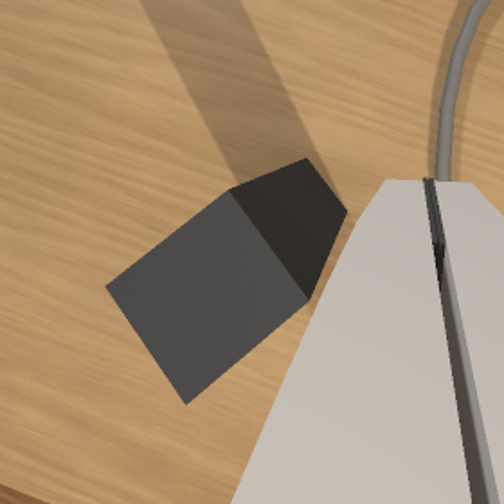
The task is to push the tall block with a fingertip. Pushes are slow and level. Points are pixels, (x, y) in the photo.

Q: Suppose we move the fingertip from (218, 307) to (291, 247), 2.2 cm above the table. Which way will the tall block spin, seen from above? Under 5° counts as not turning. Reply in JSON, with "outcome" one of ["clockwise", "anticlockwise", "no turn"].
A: {"outcome": "anticlockwise"}

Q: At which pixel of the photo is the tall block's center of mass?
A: (268, 235)

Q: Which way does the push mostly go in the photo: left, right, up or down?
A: right
